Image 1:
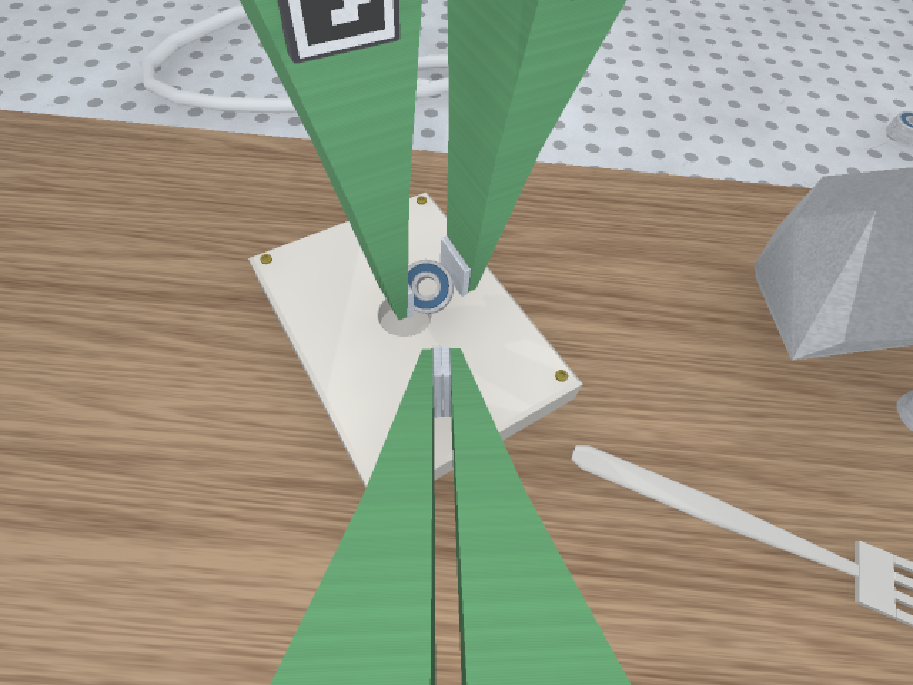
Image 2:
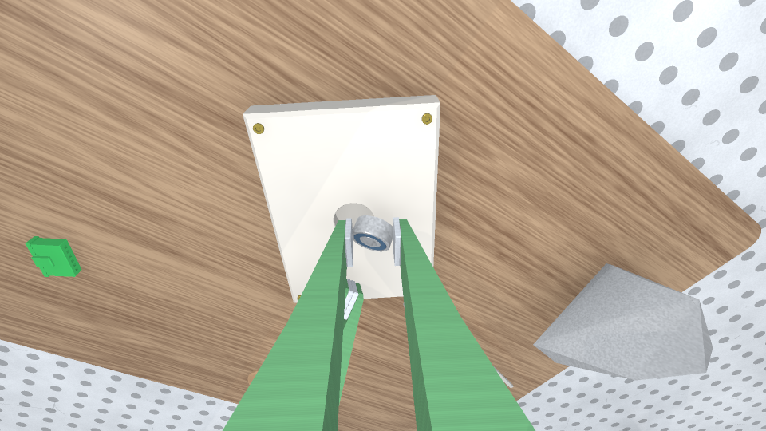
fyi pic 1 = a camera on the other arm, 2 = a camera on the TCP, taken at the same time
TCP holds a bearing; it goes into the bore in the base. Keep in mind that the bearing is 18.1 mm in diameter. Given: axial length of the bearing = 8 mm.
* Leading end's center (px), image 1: (428, 288)
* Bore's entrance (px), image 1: (404, 313)
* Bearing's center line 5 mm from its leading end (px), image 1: (427, 286)
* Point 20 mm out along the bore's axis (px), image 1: (402, 277)
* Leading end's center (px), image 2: (375, 226)
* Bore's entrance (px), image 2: (354, 220)
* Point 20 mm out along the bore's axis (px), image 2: (352, 247)
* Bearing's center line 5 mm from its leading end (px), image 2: (372, 235)
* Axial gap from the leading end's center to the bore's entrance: 7.1 mm
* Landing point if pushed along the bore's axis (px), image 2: (375, 217)
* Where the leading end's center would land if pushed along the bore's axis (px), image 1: (428, 300)
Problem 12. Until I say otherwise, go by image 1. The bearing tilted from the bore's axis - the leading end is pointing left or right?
Right
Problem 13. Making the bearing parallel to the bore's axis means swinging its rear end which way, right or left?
Right
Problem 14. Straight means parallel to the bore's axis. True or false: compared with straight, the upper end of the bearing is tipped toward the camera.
True
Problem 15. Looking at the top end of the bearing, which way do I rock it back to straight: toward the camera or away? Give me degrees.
Away from the camera, 33°
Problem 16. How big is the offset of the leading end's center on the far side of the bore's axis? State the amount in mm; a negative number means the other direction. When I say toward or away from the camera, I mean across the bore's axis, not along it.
5.7
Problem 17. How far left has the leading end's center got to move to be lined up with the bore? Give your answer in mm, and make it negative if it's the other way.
8.4
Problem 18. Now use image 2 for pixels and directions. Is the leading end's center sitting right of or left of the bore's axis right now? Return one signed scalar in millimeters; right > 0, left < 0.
10.0
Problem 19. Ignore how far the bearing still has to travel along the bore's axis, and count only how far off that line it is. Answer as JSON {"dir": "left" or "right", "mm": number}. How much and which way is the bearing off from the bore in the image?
{"dir": "right", "mm": 10.0}
